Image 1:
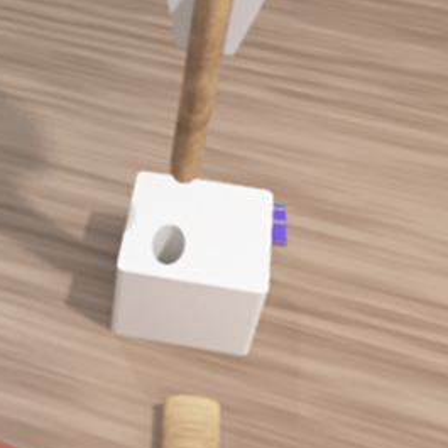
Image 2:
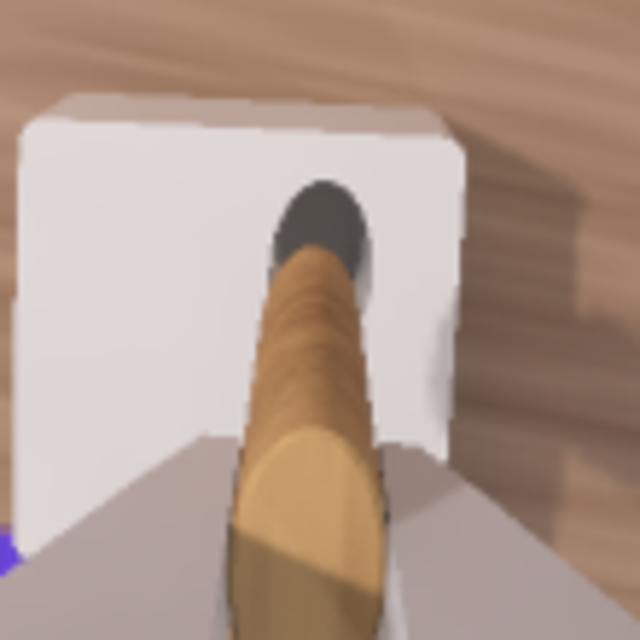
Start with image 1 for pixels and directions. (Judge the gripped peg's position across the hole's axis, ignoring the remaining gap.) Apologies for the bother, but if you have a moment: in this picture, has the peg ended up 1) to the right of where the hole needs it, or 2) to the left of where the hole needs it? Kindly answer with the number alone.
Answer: 1

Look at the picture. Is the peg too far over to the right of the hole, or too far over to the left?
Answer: right

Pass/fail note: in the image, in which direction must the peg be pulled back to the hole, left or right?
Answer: Left
